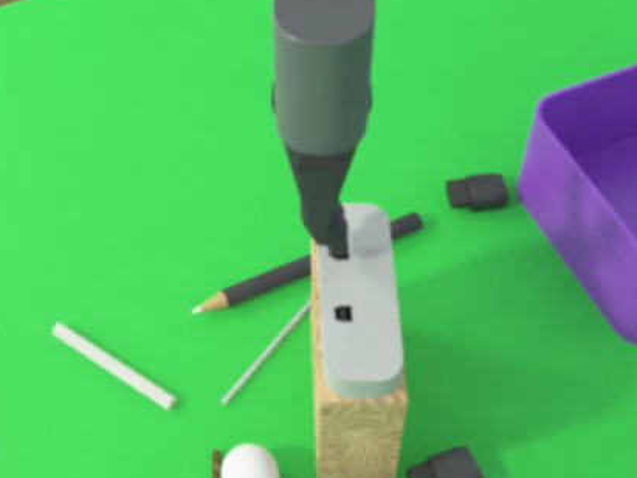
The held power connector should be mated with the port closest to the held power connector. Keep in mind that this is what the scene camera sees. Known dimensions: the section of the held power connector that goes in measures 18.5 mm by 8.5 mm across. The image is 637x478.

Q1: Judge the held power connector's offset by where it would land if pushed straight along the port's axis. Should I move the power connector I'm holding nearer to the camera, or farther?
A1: I should move it farther.
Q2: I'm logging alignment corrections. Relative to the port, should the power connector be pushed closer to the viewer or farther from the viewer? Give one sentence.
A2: It should be pushed farther from the viewer.
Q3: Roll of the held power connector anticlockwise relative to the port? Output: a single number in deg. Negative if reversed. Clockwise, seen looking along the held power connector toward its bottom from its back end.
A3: -2.9
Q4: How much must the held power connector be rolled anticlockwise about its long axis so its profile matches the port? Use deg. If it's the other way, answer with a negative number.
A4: 2.9
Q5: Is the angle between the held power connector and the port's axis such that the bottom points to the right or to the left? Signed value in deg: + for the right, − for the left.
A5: 21.8
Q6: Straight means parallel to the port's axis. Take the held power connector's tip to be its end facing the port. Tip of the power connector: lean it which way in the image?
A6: Left
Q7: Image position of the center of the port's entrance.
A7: [338, 243]
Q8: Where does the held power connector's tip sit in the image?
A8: [339, 239]
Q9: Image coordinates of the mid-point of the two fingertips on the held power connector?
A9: [318, 213]
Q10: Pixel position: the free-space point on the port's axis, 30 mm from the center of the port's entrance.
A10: [340, 206]
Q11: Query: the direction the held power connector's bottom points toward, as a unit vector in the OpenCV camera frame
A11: [0.46, 0.59, 0.66]
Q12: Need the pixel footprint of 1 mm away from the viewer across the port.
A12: 1.7
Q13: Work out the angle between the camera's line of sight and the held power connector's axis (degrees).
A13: 39.2°
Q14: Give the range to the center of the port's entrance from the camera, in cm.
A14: 52.3 cm
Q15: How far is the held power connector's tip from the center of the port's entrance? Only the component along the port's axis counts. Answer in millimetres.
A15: 9.8 mm
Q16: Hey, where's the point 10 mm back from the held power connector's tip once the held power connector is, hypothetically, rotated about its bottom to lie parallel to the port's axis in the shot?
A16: [339, 227]
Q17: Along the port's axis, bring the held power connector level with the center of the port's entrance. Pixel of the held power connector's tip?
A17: [338, 251]
